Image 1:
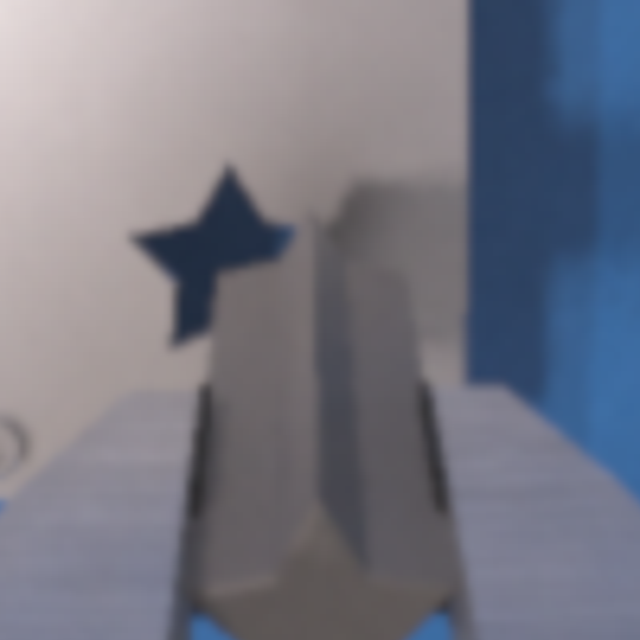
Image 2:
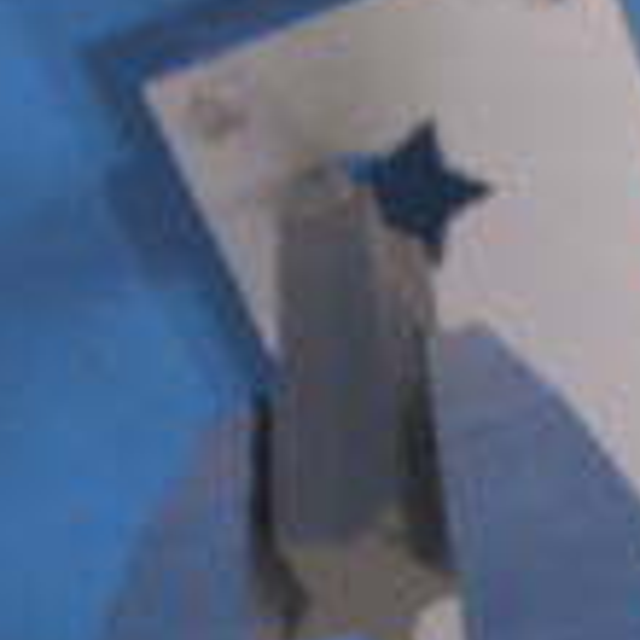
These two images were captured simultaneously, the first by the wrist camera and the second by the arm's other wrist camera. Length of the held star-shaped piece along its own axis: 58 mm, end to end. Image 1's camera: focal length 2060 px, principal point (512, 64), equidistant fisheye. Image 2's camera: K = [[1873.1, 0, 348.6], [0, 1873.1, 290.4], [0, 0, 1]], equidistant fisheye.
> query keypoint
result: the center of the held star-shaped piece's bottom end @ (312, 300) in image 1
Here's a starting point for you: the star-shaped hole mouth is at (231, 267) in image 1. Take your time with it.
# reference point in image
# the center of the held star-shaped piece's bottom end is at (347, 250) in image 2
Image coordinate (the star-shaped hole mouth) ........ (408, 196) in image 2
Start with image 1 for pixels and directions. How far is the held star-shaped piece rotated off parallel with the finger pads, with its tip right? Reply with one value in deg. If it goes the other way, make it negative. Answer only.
0
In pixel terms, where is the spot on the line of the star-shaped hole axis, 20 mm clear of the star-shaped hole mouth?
(223, 347)
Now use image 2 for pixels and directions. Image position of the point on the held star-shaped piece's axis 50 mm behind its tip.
(365, 531)
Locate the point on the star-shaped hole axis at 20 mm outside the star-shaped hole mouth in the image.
(420, 282)
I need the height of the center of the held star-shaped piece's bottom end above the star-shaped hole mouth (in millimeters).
7.9 mm
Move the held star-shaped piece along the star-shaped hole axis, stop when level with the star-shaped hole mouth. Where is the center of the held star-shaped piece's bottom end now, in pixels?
(344, 217)
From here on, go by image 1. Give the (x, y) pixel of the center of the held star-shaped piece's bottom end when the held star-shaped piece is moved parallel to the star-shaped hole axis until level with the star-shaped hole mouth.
(312, 271)
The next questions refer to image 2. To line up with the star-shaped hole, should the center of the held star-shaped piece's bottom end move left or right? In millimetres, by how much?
right, 6.6 mm
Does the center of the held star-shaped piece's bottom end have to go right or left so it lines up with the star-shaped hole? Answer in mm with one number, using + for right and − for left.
6.6
